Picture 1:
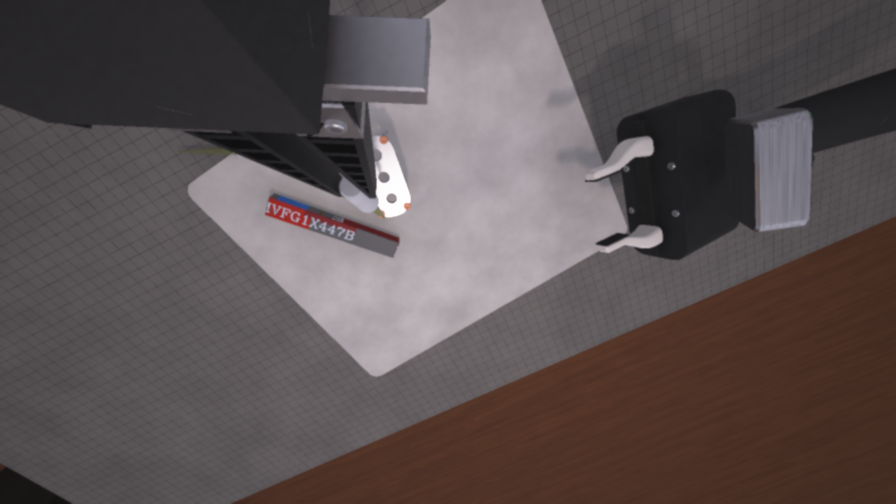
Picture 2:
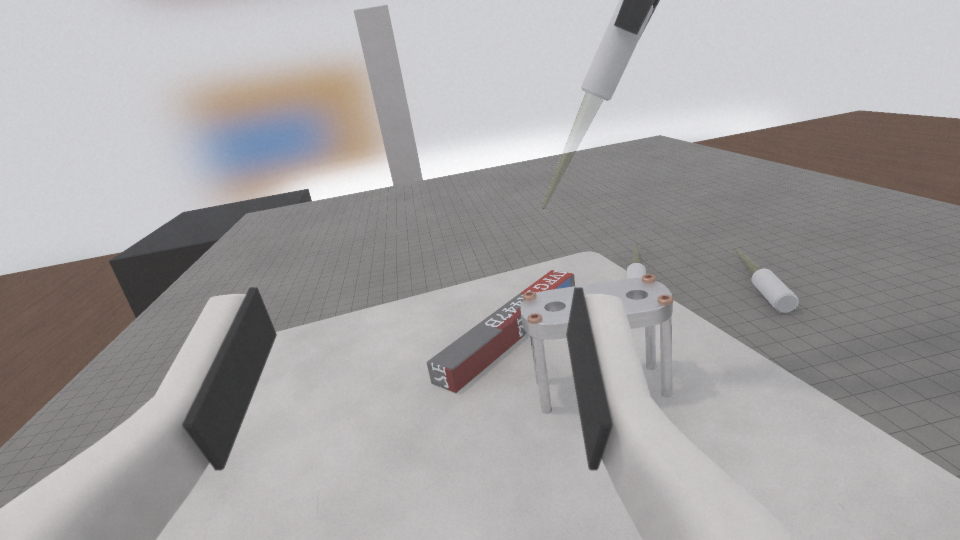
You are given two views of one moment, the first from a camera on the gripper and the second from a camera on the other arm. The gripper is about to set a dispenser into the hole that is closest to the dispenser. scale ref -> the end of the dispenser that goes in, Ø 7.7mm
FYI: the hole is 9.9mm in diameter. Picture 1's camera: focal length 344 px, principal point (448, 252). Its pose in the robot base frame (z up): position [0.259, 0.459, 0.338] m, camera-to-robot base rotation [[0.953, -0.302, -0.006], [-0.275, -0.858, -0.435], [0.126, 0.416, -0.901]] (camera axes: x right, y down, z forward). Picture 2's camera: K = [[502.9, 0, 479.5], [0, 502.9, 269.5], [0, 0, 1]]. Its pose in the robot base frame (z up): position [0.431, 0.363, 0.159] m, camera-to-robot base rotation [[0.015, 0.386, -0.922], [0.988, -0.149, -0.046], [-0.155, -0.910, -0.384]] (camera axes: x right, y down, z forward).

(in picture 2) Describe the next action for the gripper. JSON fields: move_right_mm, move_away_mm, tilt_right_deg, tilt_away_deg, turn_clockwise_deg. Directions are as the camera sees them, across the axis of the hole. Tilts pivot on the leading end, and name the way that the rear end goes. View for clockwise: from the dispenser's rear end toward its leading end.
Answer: {"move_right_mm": 0.3, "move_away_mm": -4.5, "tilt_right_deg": -30, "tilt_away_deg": -2, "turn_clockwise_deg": 0}
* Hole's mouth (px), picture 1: (391, 198)
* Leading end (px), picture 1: (384, 217)
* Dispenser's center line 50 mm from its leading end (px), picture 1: (368, 202)
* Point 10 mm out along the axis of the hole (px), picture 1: (391, 201)
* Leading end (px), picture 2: (543, 208)
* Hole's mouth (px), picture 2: (554, 306)
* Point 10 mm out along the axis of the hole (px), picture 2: (552, 286)
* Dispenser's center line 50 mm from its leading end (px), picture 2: (595, 94)
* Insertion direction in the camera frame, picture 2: [0.16, 0.91, 0.38]
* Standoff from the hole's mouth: 45.7 mm
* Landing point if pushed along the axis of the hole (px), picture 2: (553, 302)
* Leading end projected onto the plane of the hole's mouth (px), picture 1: (386, 199)
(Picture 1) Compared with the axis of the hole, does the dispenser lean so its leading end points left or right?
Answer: Right
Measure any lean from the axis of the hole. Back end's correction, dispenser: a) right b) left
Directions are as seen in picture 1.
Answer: a
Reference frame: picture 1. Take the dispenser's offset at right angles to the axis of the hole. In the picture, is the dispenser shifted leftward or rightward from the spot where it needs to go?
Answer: It's shifted leftward.
